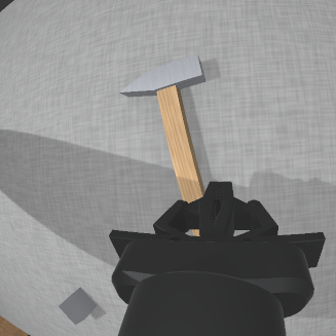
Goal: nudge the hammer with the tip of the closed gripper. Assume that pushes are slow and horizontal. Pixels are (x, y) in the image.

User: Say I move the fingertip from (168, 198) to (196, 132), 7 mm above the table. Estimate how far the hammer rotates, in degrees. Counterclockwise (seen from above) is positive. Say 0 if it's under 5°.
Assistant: 33
